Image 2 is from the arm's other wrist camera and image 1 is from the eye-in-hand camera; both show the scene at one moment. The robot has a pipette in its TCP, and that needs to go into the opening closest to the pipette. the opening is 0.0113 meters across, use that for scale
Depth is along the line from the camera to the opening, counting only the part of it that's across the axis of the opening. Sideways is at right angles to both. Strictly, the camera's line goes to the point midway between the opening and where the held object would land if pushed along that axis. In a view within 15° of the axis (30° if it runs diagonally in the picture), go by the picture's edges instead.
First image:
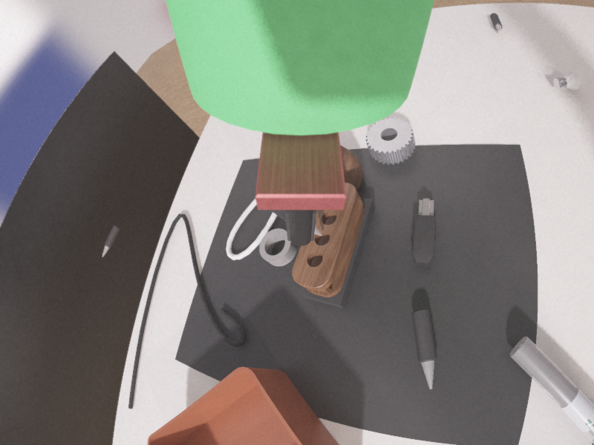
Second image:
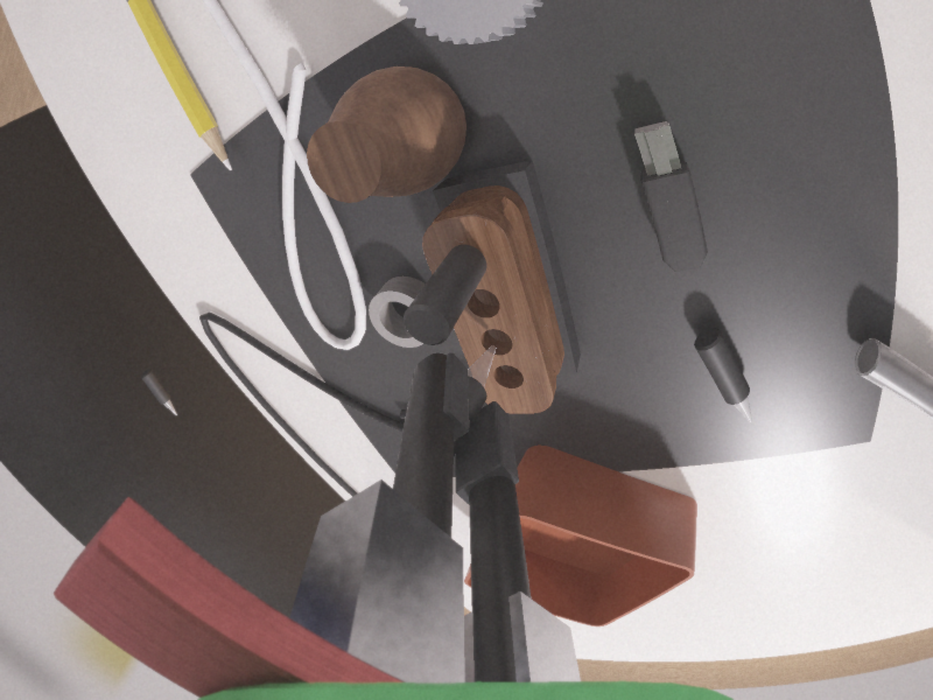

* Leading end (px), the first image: [320, 234]
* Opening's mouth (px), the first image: [322, 238]
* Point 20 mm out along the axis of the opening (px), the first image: [310, 225]
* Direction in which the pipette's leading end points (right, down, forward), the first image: [0.57, 0.42, 0.71]
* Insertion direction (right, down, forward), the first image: [0.42, 0.45, 0.78]
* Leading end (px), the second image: [493, 347]
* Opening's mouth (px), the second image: [496, 342]
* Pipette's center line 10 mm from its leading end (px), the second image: [481, 367]
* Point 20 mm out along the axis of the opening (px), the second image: [479, 381]
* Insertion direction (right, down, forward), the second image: [0.31, -0.62, 0.72]
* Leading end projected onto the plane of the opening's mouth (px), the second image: [496, 340]
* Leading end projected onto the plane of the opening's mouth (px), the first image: [322, 237]
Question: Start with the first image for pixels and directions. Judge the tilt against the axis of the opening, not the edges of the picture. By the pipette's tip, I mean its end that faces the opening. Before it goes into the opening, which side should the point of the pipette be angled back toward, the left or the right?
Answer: It should be angled back toward the left.
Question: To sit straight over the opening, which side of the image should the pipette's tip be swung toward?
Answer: Left
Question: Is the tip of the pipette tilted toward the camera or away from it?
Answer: toward
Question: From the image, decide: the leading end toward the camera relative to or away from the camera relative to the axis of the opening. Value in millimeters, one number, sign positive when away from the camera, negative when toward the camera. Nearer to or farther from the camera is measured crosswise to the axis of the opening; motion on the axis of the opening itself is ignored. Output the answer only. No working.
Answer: 0
